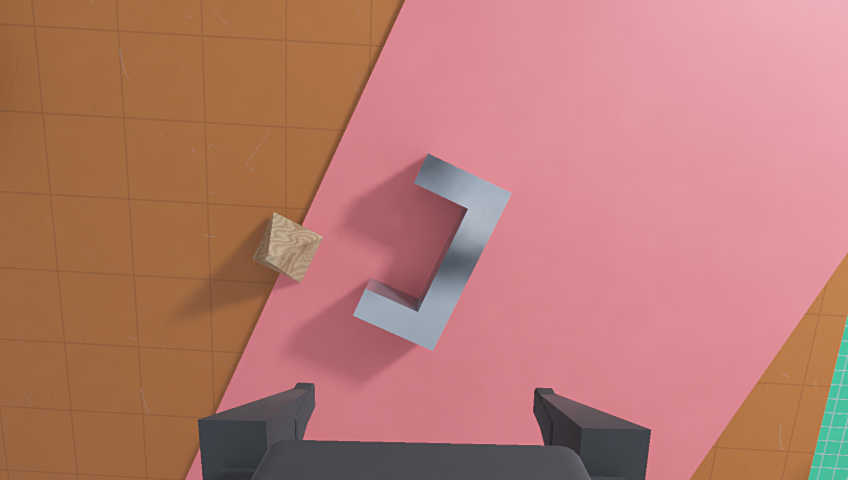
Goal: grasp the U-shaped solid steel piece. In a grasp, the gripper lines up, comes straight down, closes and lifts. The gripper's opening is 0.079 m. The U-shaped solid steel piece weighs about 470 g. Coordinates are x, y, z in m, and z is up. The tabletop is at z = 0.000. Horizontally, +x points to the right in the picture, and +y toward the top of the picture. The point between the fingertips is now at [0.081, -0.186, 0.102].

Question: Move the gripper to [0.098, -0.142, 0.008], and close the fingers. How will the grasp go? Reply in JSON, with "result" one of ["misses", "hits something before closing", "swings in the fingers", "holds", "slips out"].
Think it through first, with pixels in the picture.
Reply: Open fingertips: [385, 233] and [526, 236]
Their height above the table: 0.008 m
Way in: clear.
The fingers overlap it by 0.015 m from their tips.
Width at the pads: 0.022 m
Once gripped, the pads press on it head-on.
Weight: about 470 g
Center of mass: [440, 256], 0.018 m horizontally from the middle of where it's gripped
The pads can hold that.
Answer: {"result": "holds"}
